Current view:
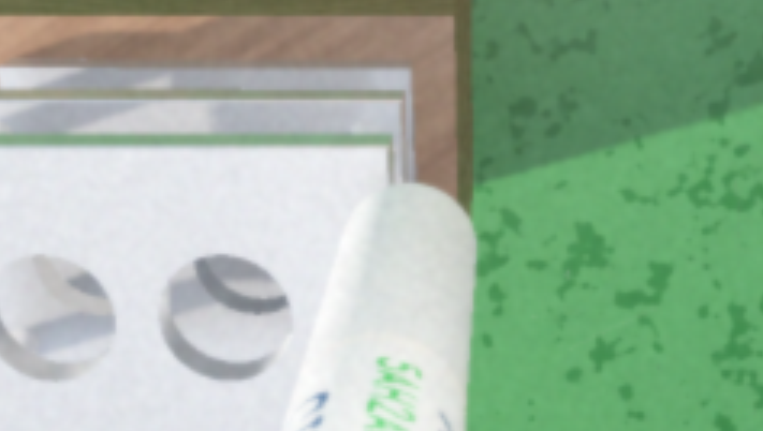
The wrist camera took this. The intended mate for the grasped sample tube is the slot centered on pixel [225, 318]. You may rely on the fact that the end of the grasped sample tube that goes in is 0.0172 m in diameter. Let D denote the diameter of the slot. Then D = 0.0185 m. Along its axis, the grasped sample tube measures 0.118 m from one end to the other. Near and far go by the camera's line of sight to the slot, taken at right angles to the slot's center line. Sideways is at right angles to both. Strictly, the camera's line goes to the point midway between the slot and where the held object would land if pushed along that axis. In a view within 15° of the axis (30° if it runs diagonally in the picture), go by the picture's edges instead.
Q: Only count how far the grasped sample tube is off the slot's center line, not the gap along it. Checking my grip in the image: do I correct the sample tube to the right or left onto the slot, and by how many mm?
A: Left, 20 mm
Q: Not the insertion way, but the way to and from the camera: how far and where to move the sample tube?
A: 22 mm farther from the camera
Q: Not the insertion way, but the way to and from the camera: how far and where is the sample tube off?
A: 22 mm too close to the camera
